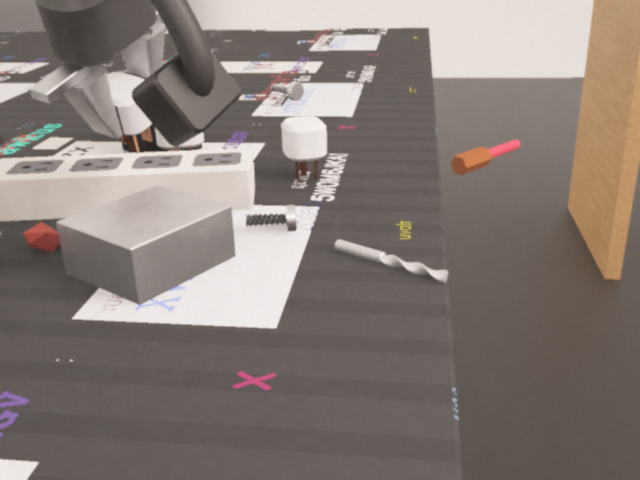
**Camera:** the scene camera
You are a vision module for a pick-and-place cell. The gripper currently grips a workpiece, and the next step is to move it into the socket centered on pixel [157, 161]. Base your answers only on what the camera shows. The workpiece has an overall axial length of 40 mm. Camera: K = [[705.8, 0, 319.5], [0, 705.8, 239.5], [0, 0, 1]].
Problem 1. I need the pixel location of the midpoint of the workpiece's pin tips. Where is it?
[134, 143]
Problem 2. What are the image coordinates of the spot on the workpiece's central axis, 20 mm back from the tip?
[126, 116]
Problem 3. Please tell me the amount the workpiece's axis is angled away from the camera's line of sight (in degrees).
54
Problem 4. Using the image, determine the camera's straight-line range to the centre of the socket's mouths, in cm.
46.8 cm
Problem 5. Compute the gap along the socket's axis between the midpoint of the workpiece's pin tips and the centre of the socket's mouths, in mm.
20.0
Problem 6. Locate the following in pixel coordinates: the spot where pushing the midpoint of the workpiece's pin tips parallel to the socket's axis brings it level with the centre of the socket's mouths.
[138, 175]
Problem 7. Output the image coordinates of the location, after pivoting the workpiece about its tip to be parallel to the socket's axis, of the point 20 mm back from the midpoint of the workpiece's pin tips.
[129, 110]
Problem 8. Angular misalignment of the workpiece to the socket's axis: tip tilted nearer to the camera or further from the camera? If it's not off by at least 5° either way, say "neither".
further
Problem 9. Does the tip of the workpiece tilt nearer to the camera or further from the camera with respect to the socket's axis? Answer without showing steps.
further
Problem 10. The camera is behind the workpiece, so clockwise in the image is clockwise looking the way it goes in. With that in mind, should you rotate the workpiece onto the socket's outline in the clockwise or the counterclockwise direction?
Rotate it in the counterclockwise direction.
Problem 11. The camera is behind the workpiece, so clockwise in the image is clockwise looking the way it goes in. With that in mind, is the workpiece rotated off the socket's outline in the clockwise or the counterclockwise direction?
It's rotated off in the clockwise direction.
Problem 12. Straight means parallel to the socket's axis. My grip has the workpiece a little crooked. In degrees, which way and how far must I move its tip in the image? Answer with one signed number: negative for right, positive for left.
5°
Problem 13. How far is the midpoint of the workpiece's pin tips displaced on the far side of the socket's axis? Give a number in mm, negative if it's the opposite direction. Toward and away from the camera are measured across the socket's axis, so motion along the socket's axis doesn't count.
-25.7
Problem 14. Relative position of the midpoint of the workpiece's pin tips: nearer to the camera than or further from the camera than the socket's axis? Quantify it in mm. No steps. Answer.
25.7 mm nearer
